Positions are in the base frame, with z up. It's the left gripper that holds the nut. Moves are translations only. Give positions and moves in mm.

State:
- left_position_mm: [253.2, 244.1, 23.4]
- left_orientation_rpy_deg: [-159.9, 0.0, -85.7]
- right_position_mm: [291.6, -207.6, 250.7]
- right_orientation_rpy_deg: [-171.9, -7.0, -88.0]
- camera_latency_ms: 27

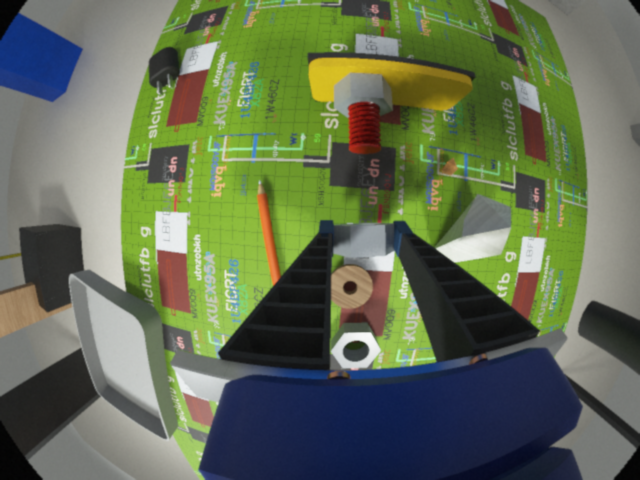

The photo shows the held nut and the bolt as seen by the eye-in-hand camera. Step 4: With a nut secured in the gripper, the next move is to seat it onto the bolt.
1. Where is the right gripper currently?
[291.6, -207.6, 250.7]

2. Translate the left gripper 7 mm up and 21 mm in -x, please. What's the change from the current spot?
[-21.0, 0.0, 7.0]
